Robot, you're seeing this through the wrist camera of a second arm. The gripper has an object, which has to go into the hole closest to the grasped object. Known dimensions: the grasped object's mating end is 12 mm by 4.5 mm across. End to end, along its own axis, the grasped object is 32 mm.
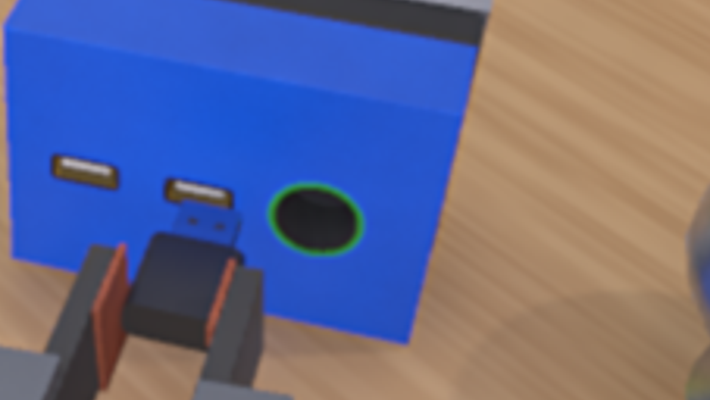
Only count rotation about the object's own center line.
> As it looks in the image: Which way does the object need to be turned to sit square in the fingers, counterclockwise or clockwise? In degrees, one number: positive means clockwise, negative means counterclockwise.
-5.0
